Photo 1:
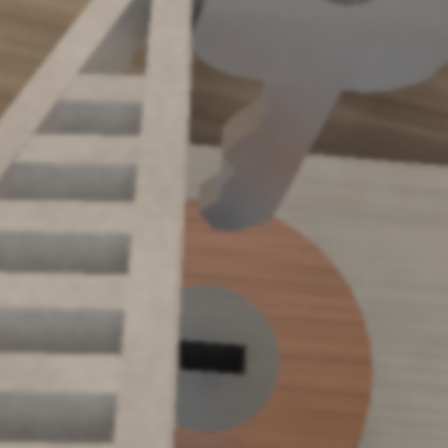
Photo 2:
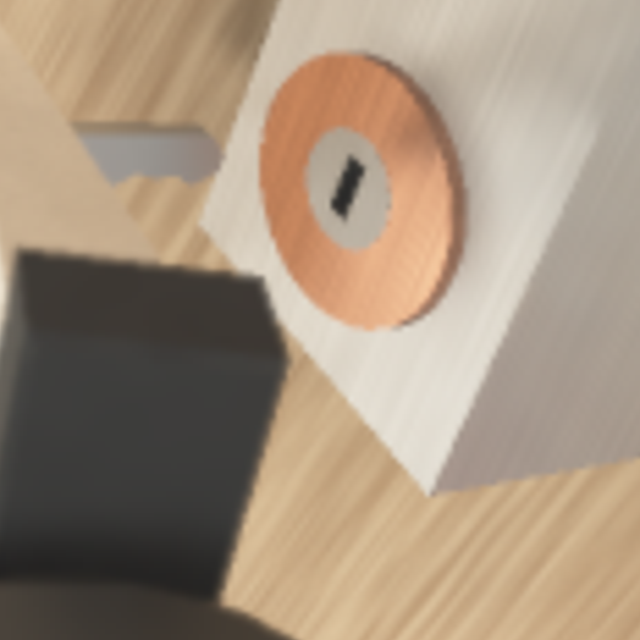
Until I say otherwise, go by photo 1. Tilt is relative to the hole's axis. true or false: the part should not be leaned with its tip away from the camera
true
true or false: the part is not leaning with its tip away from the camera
false
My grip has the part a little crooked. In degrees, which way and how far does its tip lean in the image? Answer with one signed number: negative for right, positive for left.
7°
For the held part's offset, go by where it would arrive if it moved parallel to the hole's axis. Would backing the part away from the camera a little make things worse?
Yes
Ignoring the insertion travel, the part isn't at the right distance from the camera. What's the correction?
Bring it closer to the camera.
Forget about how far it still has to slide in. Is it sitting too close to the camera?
No
